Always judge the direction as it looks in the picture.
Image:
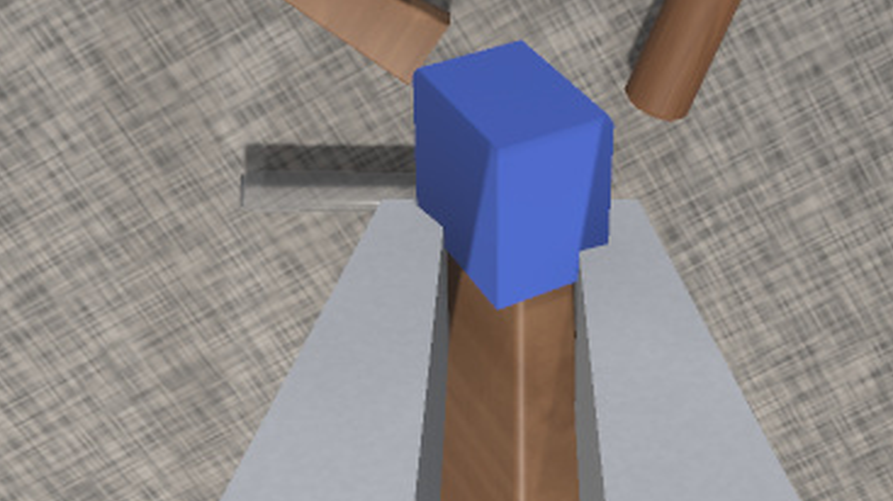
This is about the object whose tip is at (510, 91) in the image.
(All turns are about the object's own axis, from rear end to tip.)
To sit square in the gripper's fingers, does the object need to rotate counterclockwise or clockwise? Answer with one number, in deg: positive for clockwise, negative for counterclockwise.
+29.4
